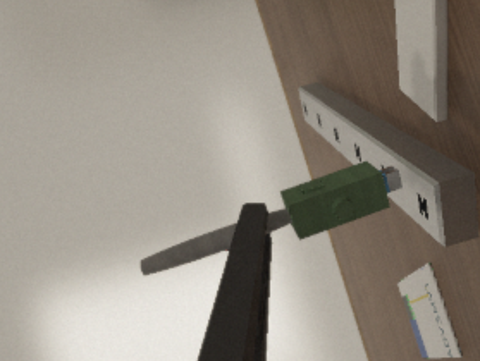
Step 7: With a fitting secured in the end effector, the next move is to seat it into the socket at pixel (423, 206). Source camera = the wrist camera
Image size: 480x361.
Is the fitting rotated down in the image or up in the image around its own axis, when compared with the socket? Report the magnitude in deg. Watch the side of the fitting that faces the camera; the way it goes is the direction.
Unclear from this view: probably between 34° up and 8° down. A closer look or another angle would help.
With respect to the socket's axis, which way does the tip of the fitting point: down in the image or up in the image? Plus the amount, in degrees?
up, 4°
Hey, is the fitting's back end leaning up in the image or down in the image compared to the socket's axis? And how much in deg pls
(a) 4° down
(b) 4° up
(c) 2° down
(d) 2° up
a
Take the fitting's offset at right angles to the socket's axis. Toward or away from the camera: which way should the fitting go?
Toward the camera
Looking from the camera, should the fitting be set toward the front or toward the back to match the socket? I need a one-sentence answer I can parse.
It should be set toward the front.
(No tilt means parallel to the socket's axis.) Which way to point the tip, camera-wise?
Away from the camera.
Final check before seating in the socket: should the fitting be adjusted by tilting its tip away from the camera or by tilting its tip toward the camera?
It should be adjusted by tilting its tip 2° away from the camera.
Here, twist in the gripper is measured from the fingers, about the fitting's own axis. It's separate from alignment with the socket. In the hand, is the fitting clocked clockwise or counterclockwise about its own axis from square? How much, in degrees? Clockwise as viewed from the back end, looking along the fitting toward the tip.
Unclear from this view: somewhere between 12° clockwise and 31° counterclockwise. A closer look or another angle would help.
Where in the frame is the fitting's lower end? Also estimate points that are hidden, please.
[397, 176]
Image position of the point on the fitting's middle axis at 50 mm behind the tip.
[237, 233]
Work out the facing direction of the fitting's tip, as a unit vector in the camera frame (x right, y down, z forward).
[0.93, -0.35, 0.11]
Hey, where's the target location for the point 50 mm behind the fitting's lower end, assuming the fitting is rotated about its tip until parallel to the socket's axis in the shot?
[233, 221]
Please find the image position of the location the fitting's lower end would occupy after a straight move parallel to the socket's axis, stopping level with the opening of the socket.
[404, 174]
